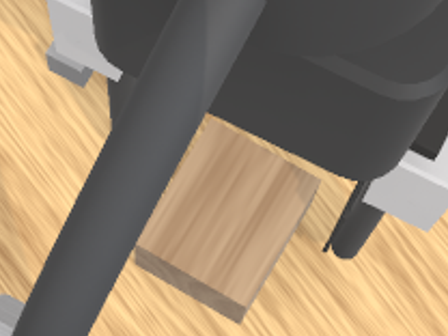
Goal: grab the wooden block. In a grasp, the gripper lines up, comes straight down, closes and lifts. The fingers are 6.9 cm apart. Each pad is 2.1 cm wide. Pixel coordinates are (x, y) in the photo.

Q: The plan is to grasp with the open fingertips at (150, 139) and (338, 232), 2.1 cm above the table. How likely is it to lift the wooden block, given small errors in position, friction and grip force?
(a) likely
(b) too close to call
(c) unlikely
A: a
